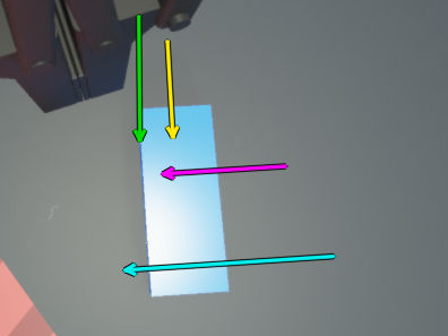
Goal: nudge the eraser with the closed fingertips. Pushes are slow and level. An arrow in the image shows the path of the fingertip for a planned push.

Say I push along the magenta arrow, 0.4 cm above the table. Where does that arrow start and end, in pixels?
From [285, 166] to [163, 173]

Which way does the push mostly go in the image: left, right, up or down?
left

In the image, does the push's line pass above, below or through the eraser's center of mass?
Above it

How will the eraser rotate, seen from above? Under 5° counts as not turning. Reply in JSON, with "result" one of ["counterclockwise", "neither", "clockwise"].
{"result": "counterclockwise"}
